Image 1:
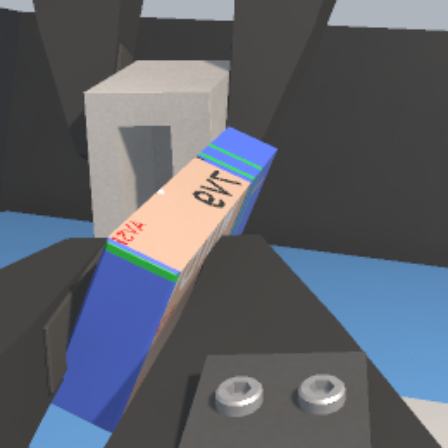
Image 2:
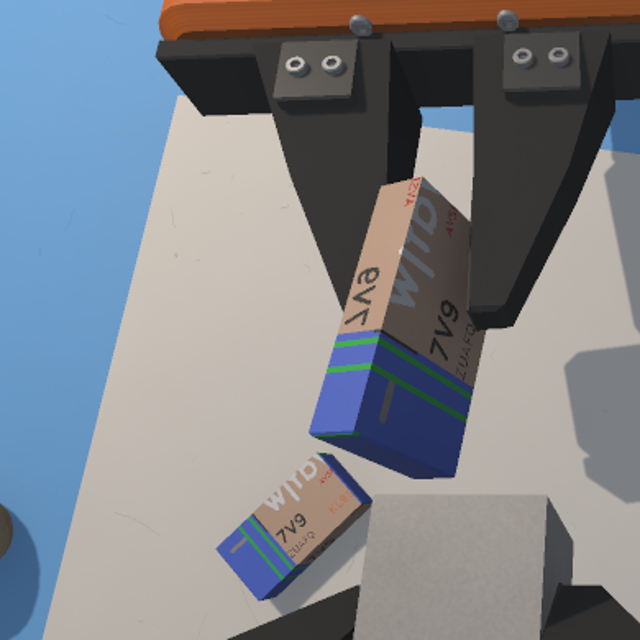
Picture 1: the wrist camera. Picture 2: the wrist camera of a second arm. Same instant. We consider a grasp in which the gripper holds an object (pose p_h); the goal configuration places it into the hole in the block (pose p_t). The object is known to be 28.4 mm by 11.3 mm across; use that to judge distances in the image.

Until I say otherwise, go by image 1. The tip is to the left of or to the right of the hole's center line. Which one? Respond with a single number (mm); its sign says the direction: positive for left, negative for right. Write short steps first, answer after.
Tip at [230, 194], hole at [147, 187]
Gap along the axis ≈ 12.2 mm
Pushed straight in, it lands at [240, 175]
Its miss has a component of 93.2 px right
Scale that way ≈ 4.3 px/mm
Offset = 93.2 / 4.3 = 21.7 mm
=> -21.7

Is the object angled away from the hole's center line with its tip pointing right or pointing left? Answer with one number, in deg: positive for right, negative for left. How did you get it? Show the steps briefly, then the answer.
Tip at [230, 194]
50 mm back along its center line: [128, 316]
If it were straight, that would be at [164, 316]
The difference has a component of 36.0 px left
At about 6.64 px/mm, that's 36.0 / 6.64 = 5.4 mm
Its tail end leans asin(5.4 / 50) = 6° that way, so its tip points right
=> +6

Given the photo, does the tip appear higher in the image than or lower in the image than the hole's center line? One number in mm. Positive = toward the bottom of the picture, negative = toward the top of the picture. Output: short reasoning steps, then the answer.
Tip at [230, 194], hole at [147, 187]
Gap along the axis ≈ 12.2 mm
Pushed straight in, it lands at [240, 175]
Its miss has a component of 13.0 px toward the top of the picture
Scale that way ≈ 4.14 px/mm
Offset = 13.0 / 4.14 = 3.1 mm
=> -3.1

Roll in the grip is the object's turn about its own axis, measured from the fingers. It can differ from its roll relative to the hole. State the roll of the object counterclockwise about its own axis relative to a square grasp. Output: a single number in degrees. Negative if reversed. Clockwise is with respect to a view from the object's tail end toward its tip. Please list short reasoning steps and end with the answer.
Across its tip, its midline runs from [208, 184] to [251, 204]
Square in the fingers, that would run from [206, 193] to [253, 195]
So it's rolled about 24° clockwise
=> -24

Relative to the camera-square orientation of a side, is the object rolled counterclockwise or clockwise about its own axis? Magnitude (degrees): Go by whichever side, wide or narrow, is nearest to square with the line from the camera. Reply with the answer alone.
16 degrees counterclockwise

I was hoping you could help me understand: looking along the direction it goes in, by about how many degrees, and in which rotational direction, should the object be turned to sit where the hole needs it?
24° counterclockwise

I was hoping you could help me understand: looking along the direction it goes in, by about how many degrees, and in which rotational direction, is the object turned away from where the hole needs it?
24° clockwise
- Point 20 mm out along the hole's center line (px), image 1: [118, 221]
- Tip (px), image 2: [386, 458]
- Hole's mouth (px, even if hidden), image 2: [494, 523]
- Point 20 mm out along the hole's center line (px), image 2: [502, 426]
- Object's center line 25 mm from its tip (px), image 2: [414, 345]
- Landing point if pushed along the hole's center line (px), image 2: [377, 520]

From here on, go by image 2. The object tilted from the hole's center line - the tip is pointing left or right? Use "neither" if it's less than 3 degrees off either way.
Left
